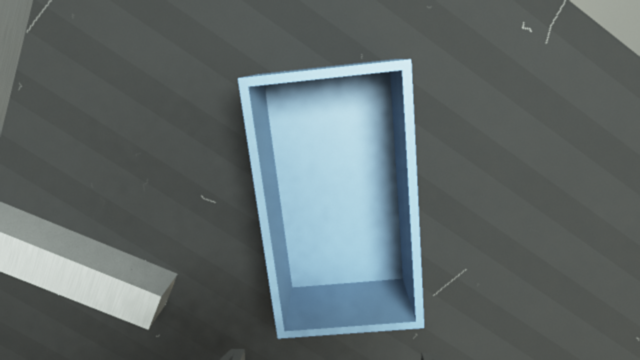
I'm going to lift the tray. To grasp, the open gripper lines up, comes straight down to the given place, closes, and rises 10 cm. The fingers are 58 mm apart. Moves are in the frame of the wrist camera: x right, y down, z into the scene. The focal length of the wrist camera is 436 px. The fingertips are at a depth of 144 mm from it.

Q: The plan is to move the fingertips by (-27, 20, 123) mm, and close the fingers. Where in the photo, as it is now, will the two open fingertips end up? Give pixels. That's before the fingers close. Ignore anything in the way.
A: (235, 307) and (329, 309)

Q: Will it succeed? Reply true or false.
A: false
